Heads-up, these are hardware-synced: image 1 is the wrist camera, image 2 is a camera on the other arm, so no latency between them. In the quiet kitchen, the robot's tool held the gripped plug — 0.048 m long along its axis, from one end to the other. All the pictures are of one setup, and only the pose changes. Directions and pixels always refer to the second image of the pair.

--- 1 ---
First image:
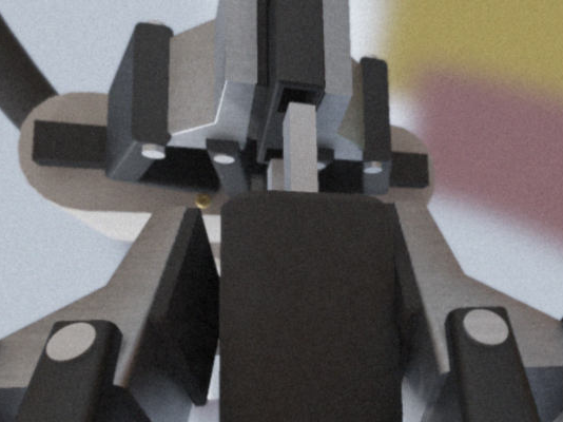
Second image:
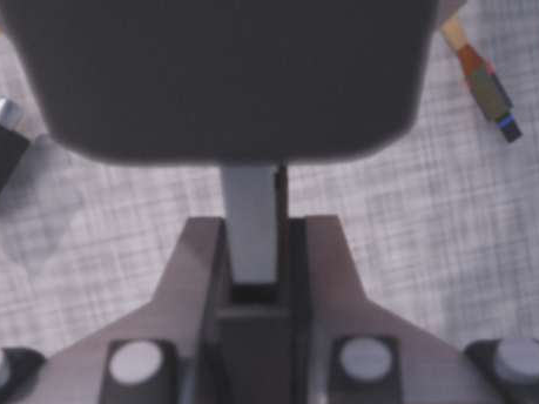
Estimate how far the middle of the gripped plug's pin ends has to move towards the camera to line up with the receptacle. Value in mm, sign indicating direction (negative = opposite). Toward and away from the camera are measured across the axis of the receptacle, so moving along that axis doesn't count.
0.2
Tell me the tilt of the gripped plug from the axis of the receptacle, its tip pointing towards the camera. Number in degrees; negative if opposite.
0.2
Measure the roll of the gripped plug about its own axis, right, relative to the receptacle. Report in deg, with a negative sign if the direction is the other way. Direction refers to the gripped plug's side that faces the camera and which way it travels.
0.0

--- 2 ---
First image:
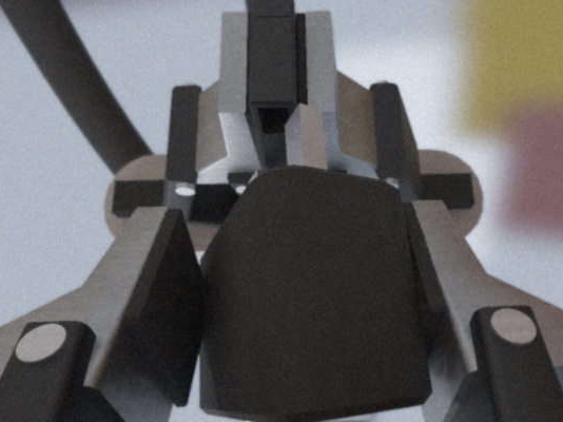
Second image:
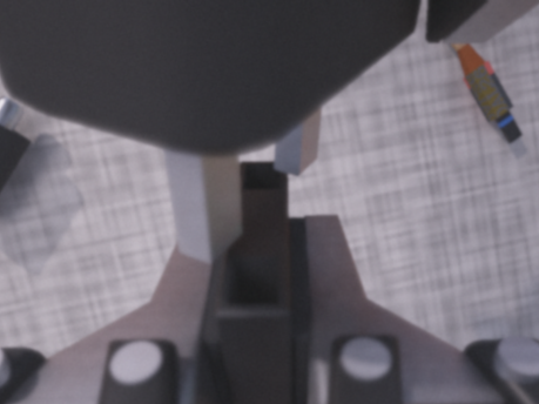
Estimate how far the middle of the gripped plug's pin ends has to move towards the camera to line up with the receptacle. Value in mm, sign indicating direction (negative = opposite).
3.1
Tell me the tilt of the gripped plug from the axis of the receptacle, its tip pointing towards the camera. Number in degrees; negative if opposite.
0.6
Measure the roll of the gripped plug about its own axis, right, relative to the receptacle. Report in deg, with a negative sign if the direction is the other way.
-26.5

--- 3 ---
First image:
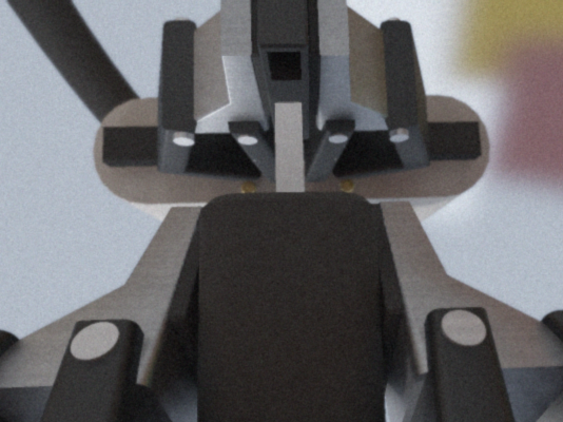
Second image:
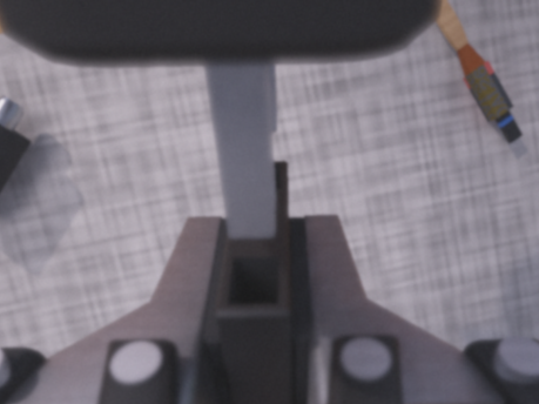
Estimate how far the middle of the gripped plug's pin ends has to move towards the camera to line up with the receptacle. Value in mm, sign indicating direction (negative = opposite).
-0.2
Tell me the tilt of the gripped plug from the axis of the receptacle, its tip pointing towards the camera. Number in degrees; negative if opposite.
0.0
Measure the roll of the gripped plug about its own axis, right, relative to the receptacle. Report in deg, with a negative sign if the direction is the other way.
0.0

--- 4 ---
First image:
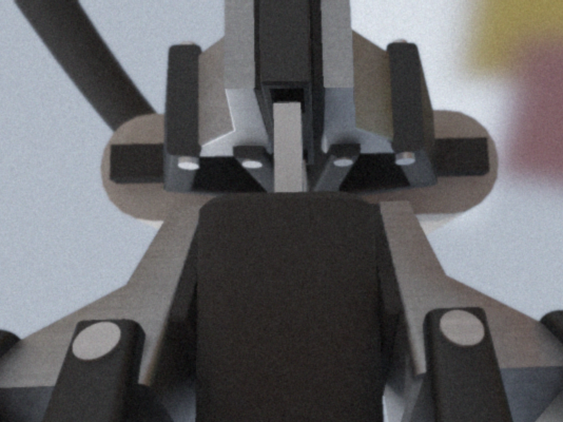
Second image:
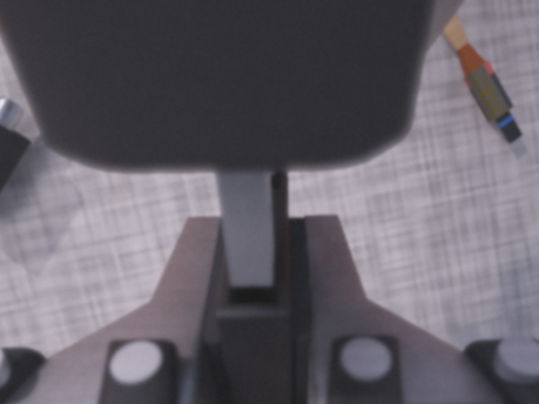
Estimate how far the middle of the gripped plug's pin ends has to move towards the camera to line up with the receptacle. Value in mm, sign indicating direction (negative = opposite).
0.0
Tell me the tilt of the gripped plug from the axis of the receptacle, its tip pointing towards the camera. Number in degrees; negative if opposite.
0.0
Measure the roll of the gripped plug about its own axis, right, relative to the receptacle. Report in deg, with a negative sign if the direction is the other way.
0.0

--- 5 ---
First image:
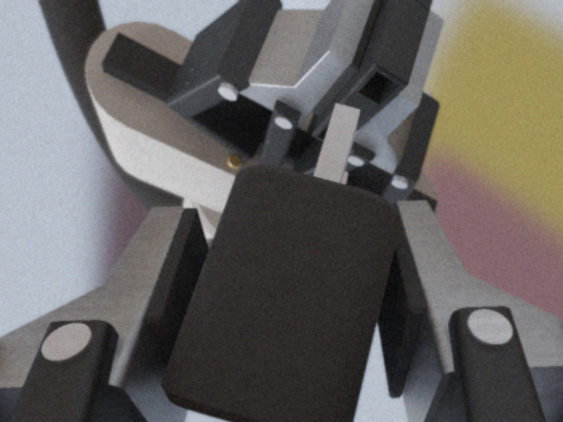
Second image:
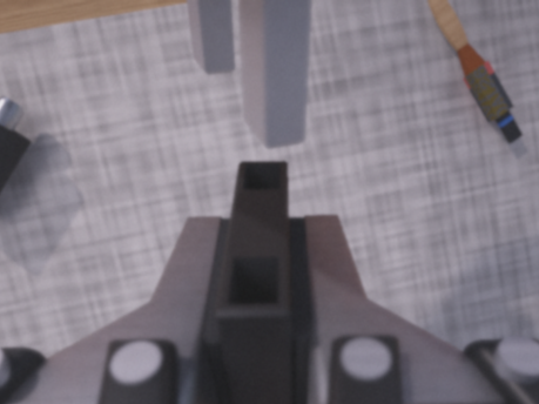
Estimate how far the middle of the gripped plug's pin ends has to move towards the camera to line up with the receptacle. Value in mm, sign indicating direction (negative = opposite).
6.8
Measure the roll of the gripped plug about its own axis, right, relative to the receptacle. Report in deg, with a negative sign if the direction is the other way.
22.0
